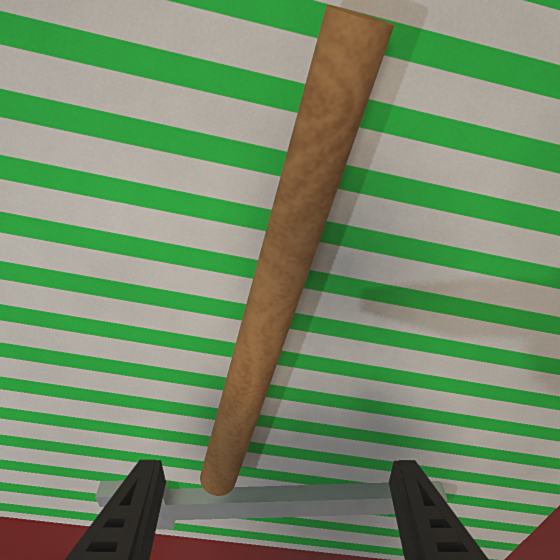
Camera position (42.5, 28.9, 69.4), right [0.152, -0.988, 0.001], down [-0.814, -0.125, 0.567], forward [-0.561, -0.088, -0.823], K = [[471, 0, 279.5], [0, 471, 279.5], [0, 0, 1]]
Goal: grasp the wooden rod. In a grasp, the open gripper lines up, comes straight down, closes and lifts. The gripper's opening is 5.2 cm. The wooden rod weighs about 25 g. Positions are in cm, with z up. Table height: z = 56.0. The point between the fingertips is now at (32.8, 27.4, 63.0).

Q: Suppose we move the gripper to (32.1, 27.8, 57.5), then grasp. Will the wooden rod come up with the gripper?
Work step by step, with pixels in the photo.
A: Open fingertips: (187, 332) and (342, 333)
Their height above the table: 1.5 cm
Way in: clear.
The fingers overlap it by 0.2 cm from their tips.
They meet a corner or a slope.
That's too steep for friction to hold.
Answer: No

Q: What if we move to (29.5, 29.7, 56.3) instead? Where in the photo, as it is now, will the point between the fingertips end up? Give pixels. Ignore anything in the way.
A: (205, 357)

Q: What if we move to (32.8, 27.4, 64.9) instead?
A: (277, 557)
